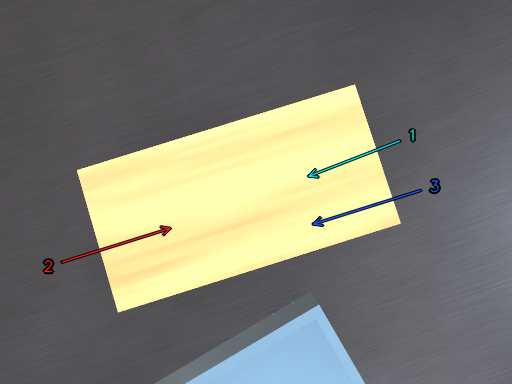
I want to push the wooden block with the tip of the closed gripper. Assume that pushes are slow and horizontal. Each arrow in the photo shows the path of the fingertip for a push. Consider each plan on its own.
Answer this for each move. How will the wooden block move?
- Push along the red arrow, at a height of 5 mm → It slides along with almost no turn.
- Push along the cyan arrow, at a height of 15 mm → It slides along with almost no turn.
